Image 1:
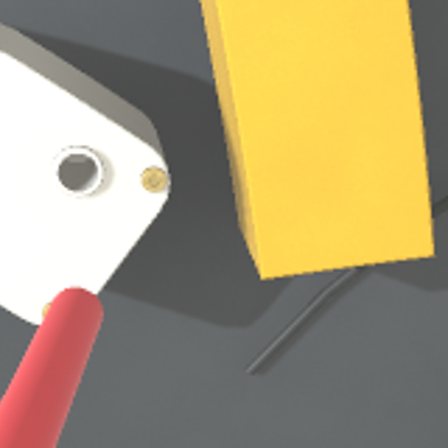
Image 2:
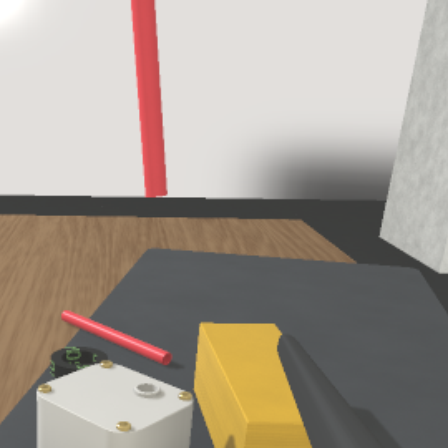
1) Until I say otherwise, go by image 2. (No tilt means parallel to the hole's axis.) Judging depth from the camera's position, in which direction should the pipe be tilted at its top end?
Toward the camera's position
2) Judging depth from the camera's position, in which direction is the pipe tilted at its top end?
Away from the camera's position
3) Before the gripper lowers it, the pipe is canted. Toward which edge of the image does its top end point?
Left
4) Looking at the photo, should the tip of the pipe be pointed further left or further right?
It should be pointed further left.
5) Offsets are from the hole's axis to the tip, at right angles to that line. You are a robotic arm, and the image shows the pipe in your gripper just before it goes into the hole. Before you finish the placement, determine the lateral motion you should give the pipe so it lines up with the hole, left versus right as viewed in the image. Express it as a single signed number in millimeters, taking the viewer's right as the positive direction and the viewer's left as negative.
+1.0 mm
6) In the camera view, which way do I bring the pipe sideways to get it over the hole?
To the right
